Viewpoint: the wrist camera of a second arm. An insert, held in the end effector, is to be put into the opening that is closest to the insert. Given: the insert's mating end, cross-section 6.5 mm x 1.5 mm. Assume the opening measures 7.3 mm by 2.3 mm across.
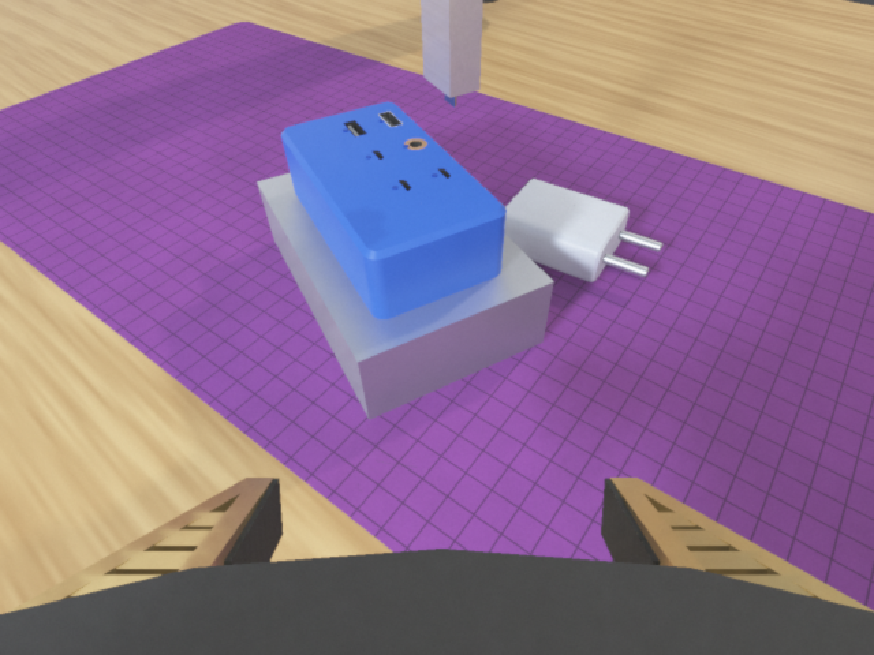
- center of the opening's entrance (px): [444, 172]
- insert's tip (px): [451, 103]
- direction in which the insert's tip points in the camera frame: [0.02, 0.68, 0.73]
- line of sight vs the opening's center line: 58 deg
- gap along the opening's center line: 2.57 cm
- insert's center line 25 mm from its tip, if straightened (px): [451, 15]
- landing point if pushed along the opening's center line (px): [451, 175]
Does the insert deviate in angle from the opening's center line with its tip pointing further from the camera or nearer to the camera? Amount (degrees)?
0 deg
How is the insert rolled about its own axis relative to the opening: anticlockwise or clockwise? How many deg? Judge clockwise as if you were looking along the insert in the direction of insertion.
Unclear from this view: probably between 15 deg clockwise and 16 deg anticlockwise. I'd look again from closer, or from another side.
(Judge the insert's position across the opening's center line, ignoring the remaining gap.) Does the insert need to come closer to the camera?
No.
